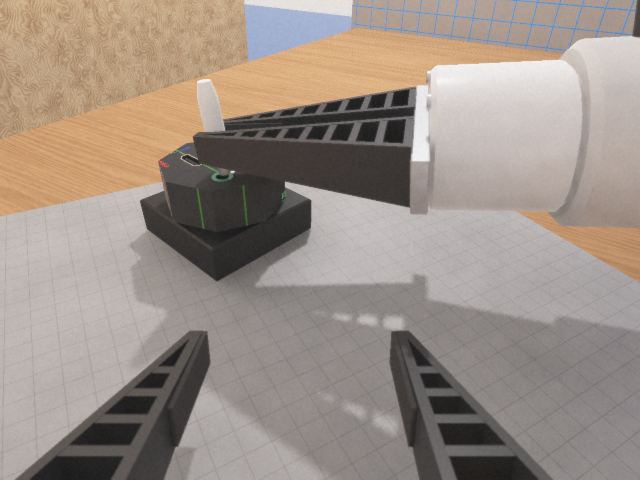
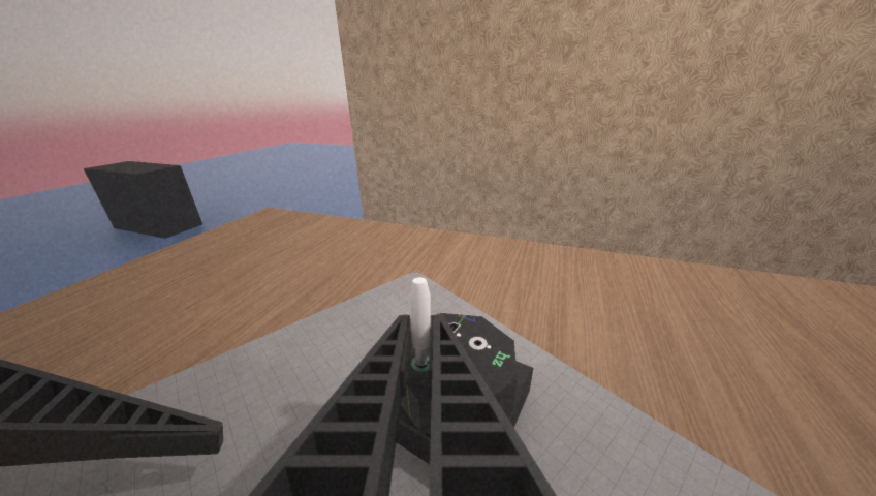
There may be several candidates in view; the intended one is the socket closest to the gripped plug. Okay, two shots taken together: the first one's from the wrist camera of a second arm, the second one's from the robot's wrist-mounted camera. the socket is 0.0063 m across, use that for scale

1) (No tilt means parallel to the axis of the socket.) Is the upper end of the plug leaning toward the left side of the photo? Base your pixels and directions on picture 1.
Yes
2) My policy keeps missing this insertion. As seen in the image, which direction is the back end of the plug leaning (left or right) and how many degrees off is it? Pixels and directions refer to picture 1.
Left, 5.4 degrees
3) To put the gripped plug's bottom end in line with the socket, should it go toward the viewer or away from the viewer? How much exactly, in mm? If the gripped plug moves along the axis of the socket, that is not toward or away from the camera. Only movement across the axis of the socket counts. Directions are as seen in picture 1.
Away, 1 mm
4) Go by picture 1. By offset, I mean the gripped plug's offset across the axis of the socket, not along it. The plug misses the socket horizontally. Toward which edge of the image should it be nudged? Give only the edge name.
left
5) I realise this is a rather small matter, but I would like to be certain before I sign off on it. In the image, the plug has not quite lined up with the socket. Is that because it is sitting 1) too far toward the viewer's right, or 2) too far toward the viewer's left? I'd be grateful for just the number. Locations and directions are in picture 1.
1
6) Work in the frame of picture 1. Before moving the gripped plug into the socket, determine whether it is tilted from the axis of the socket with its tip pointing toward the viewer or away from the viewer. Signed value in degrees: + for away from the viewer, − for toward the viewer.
-3.6
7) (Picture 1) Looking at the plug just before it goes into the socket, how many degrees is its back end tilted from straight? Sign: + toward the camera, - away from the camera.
-3.6°
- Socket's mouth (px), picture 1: (222, 176)
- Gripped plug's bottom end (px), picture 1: (224, 174)
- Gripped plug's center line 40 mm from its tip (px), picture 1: (205, 87)
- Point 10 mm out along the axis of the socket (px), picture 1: (220, 157)
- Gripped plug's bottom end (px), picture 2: (421, 363)
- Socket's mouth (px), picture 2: (421, 363)
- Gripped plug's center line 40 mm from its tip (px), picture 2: (419, 286)
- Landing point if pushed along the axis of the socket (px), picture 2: (421, 365)
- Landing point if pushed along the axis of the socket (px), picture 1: (225, 177)
